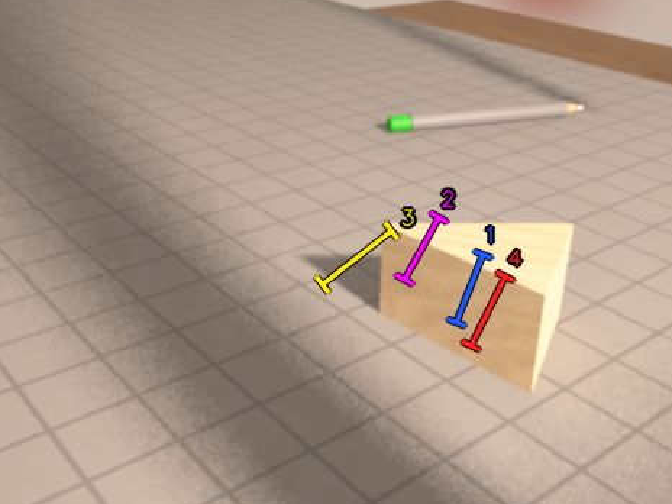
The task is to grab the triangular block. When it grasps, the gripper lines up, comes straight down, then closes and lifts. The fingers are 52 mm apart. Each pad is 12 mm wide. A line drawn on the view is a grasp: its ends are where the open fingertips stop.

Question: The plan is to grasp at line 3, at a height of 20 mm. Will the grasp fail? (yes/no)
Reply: yes
